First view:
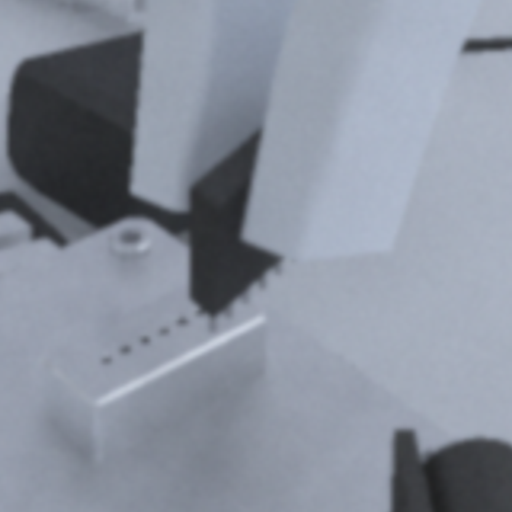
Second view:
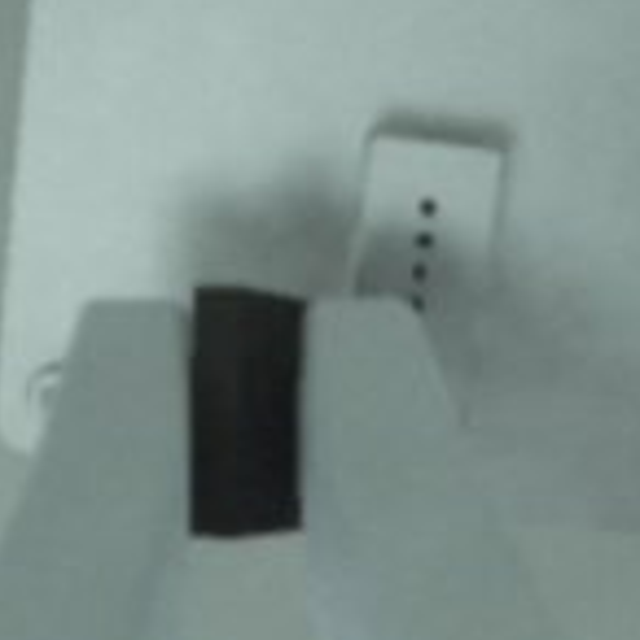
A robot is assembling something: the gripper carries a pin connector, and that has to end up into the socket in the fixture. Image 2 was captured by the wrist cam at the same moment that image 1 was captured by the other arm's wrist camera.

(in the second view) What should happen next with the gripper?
Tilt the pin connector's back end 16° right and 14° down in the image, pivoting on its tip. Turn it 7° clockwise, as seen from its back end. Shift the pin connector 5.7 mm right and 9.5 mm up in the image. Then push it straight in.

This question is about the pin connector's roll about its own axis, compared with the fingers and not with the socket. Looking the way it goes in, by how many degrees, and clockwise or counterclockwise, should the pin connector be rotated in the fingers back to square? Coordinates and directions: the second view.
It should be rotated 3° counterclockwise back to square.

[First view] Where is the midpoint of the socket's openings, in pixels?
(154, 334)

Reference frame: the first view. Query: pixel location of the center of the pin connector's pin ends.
(253, 293)

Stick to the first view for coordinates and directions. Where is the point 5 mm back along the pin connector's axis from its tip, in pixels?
(255, 267)

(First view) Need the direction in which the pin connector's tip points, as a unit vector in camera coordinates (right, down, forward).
[0.01, 0.49, 0.87]

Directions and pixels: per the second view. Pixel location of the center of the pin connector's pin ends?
(339, 416)

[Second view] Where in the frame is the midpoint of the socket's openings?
(416, 289)

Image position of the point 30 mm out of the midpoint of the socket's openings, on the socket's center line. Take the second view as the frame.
(416, 374)

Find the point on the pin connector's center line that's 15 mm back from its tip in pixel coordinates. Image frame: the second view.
(270, 414)

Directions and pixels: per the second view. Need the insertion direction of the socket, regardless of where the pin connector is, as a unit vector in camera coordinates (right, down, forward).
[0.11, -0.21, 0.97]

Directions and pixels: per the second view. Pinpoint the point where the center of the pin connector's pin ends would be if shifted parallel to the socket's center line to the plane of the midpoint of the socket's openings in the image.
(340, 406)

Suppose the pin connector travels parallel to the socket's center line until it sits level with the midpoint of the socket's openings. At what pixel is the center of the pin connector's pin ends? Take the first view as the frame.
(253, 317)

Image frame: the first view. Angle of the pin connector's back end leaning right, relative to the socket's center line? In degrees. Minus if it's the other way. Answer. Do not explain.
+1

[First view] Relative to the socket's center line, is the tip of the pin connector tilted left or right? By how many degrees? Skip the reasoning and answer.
1° left
